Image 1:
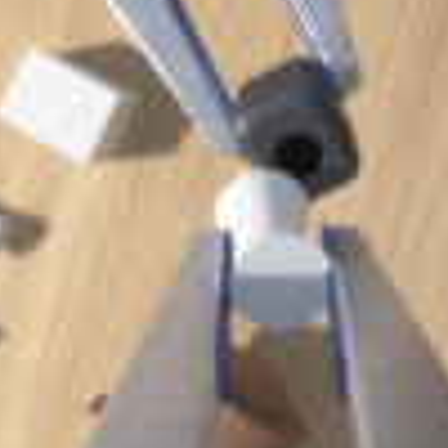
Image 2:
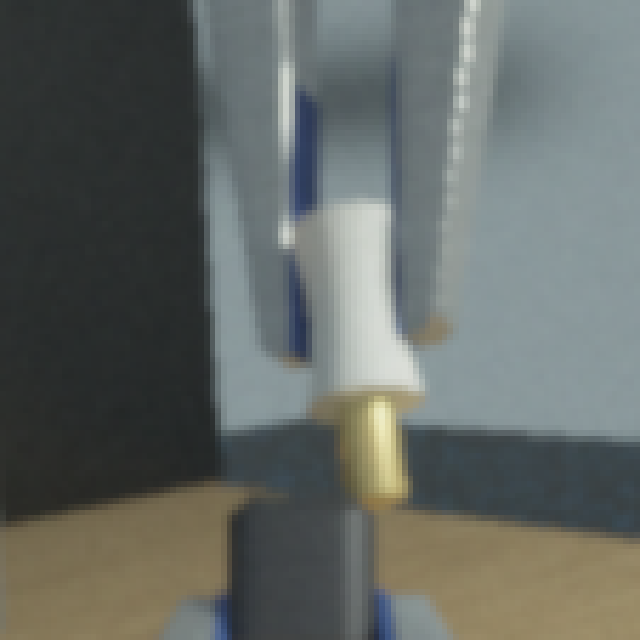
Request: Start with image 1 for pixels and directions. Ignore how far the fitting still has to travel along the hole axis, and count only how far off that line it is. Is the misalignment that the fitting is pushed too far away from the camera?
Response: Yes

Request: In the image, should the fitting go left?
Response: No

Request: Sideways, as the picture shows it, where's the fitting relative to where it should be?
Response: Too far left

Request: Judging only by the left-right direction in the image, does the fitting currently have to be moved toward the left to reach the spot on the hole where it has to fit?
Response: No

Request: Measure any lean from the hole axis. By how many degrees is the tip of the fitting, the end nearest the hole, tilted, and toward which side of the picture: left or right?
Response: 6° to the left

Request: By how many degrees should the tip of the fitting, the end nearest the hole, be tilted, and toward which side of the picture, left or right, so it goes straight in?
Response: 6° to the right

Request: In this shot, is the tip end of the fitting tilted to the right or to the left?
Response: It's tilted to the left.
